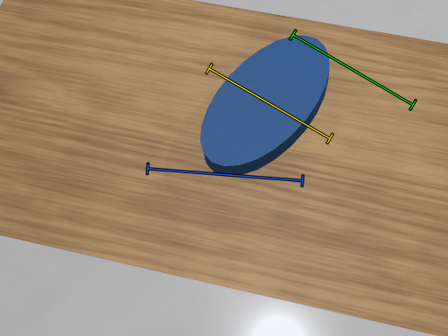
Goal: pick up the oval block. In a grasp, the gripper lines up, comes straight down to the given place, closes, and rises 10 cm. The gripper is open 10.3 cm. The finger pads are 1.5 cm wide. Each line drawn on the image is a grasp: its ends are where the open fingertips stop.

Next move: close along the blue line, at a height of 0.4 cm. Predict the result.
It slips out as the fingers close.
